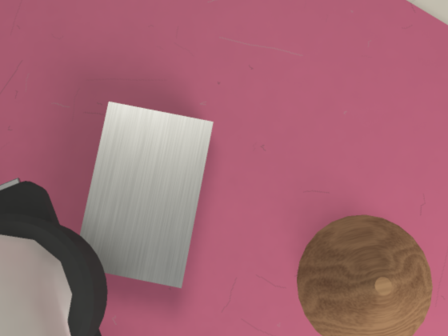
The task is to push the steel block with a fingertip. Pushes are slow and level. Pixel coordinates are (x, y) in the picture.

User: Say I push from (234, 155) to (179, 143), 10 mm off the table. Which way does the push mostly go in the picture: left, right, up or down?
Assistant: left

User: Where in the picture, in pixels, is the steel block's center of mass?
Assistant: (145, 195)

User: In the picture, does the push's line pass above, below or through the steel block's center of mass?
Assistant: Above it

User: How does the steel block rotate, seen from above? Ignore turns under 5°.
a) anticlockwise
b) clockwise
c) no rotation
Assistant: a
